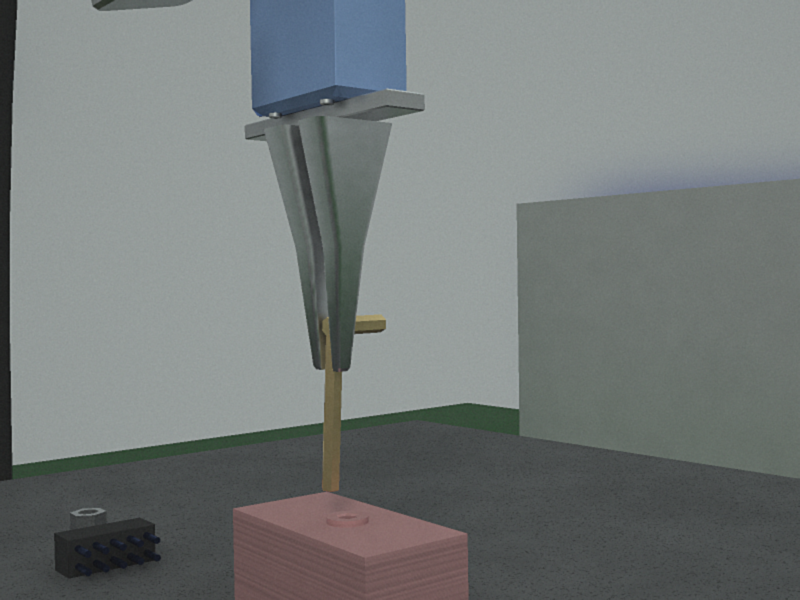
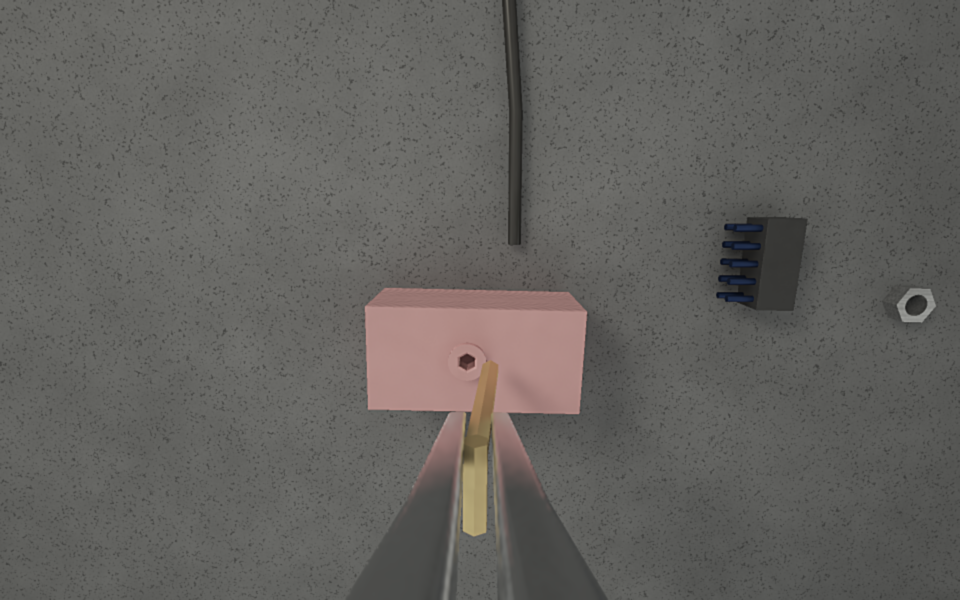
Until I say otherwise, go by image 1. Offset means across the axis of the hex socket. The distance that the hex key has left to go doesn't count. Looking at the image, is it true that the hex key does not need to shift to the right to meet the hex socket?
No
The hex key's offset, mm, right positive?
-6.2 mm
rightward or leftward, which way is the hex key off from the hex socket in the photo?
leftward
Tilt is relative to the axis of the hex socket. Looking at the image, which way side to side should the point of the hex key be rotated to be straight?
Right
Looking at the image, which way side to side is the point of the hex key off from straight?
Left
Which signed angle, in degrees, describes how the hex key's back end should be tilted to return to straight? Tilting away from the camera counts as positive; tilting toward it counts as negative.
+4°
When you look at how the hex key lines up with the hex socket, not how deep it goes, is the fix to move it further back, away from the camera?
No
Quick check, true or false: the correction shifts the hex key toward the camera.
True
